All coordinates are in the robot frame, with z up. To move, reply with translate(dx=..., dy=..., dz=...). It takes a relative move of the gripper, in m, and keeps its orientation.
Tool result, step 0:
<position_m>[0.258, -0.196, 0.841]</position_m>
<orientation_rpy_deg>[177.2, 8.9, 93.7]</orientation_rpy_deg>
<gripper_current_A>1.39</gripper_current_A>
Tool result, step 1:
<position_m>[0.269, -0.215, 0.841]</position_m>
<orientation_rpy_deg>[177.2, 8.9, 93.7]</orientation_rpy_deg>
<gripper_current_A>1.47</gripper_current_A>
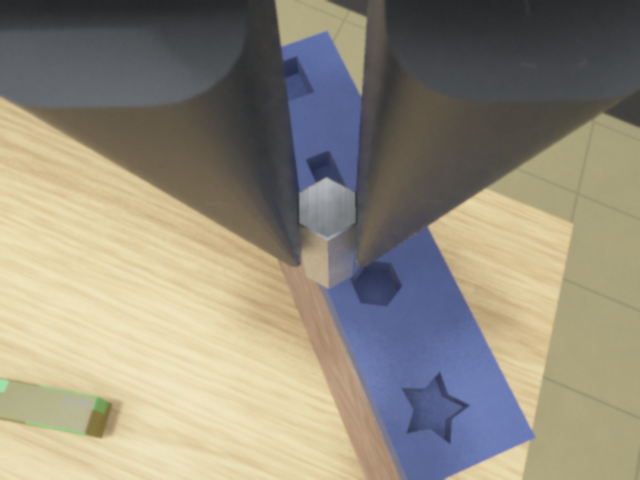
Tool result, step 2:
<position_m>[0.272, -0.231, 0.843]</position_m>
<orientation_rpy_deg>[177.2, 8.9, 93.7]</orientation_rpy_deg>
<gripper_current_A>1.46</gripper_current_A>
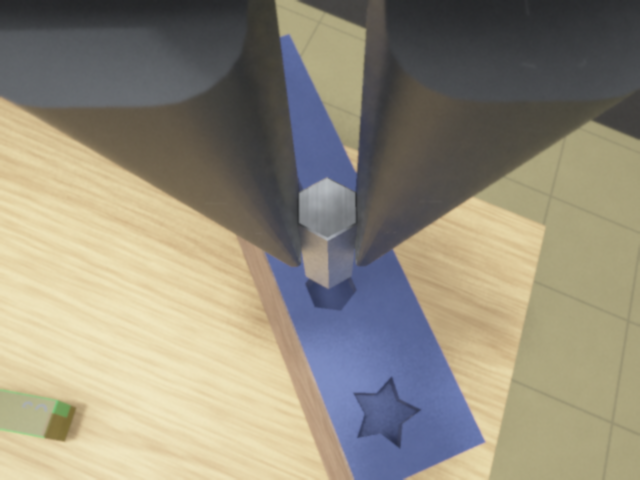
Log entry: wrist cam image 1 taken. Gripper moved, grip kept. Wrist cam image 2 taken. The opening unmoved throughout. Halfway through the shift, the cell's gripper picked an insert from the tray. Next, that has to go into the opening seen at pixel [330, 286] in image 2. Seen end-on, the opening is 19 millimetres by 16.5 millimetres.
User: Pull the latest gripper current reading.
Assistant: 1.46 A

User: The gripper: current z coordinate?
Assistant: 0.843

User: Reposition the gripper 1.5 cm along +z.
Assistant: translate(dx=0.000, dy=0.000, dz=0.015)

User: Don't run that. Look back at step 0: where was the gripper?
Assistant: [0.258, -0.196, 0.841]
